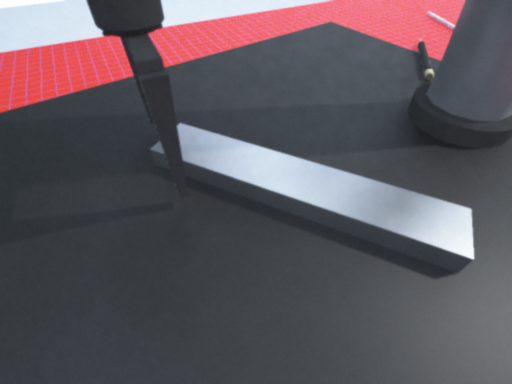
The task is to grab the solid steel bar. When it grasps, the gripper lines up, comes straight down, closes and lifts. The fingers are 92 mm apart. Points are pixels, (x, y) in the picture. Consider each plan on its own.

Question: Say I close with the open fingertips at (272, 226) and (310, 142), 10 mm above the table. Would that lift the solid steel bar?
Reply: Yes.

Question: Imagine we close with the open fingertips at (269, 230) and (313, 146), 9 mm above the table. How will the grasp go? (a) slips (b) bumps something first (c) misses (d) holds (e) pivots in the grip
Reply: d

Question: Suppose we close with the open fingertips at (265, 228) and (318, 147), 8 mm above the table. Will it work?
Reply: Yes
